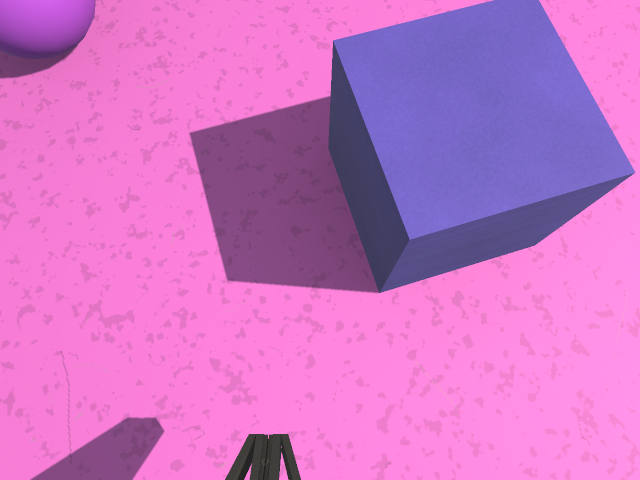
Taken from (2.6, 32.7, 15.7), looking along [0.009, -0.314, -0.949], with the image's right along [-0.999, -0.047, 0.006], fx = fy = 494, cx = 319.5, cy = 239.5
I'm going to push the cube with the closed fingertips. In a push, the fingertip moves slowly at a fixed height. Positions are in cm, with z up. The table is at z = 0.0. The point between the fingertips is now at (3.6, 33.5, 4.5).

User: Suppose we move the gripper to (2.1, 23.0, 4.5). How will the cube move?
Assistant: It slides, and turns clockwise by about 20° (seen from above).

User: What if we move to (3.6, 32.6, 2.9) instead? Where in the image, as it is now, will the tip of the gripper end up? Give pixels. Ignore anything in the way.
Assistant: (277, 396)

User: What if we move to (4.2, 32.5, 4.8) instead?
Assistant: (241, 391)

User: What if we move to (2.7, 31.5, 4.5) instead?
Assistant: (314, 346)
